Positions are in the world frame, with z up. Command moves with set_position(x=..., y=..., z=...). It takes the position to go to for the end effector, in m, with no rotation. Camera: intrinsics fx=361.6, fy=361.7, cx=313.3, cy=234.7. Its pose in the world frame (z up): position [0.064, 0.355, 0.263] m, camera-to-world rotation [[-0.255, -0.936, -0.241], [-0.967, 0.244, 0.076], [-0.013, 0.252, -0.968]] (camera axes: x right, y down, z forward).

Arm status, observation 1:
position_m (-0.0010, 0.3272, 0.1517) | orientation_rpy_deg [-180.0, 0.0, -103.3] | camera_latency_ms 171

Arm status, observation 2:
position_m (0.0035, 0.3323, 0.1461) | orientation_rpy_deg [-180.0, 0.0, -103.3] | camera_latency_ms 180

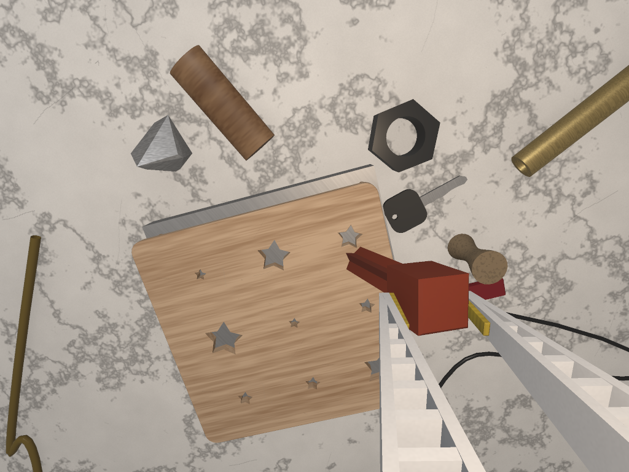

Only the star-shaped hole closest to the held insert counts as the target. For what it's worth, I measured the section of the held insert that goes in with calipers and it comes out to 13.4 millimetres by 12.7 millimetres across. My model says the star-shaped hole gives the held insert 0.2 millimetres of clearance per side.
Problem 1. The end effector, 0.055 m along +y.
set_position(x=0.0035, y=0.3873, z=0.1461)
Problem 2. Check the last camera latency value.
180 ms
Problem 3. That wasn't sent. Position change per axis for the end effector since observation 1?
(0.0045, 0.0051, -0.0056)
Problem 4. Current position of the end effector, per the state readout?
(0.0035, 0.3323, 0.1461)
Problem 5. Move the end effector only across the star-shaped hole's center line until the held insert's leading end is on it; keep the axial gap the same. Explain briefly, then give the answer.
Now at (0.0035, 0.3323, 0.1461)
Move by (0.0035, -0.0001, 0.0000)
x: 0.0035 + 0.0035 = 0.0070
y: 0.3323 - 0.0001 = 0.3322
z: 0.1461 + 0.0000 = 0.1461
Final answer: set_position(x=0.0070, y=0.3322, z=0.1461)
